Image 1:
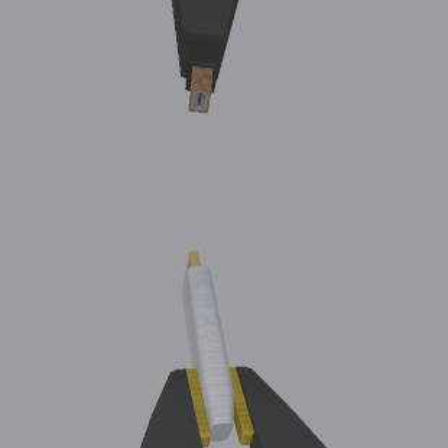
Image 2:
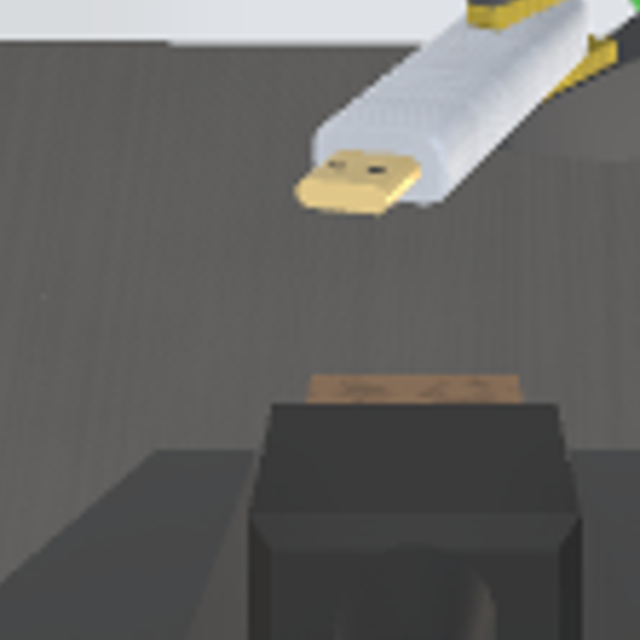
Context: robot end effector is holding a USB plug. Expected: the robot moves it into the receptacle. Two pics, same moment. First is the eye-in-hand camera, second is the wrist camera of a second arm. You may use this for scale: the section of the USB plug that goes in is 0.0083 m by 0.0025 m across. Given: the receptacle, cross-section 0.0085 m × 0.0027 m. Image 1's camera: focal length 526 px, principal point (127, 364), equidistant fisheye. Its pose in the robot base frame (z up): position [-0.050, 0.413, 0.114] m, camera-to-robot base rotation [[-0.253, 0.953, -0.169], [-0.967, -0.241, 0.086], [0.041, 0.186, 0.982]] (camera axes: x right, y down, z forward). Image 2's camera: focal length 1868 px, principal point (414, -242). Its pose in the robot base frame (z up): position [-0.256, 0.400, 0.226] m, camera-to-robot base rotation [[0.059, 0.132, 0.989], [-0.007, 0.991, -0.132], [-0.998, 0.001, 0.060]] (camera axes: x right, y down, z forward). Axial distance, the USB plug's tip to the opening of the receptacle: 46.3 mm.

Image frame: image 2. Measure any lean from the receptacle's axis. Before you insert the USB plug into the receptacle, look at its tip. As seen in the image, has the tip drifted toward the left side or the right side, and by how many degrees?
The left side, 23 degrees
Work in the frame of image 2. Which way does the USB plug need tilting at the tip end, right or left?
Right
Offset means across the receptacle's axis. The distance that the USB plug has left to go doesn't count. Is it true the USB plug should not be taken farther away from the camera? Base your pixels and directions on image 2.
No
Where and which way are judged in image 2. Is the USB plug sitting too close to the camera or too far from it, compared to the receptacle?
Too close
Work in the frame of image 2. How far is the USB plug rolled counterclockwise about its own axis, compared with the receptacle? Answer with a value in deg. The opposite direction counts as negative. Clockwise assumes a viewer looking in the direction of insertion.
-3
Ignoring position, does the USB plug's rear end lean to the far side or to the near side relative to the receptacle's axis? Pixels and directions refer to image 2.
Near side
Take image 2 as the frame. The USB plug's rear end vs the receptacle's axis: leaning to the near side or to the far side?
Near side
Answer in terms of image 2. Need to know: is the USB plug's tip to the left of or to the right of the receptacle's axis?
Left
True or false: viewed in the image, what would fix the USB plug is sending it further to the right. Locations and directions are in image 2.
True
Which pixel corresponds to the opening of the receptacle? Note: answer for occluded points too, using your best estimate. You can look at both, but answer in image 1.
(199, 101)
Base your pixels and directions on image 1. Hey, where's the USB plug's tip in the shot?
(192, 260)
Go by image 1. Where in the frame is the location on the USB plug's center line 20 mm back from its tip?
(202, 322)
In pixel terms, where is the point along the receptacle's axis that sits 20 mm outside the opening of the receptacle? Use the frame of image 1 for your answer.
(194, 160)
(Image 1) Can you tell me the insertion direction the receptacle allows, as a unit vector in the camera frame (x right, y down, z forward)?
[0.12, -0.99, 0.12]
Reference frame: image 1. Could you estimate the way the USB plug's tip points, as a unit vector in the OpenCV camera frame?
[-0.05, -0.85, 0.53]
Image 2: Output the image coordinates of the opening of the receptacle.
(414, 426)
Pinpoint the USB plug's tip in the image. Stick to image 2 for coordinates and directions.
(340, 198)
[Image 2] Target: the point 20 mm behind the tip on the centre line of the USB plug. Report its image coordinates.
(438, 111)
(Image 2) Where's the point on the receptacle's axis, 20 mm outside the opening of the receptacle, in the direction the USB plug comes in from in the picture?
(414, 319)
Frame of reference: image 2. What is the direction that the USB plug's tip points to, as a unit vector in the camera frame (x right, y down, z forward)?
[-0.41, 0.18, -0.89]
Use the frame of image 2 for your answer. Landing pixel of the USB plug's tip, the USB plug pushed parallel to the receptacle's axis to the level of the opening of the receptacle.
(307, 393)
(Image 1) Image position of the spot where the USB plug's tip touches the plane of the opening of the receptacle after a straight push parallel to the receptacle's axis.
(204, 113)
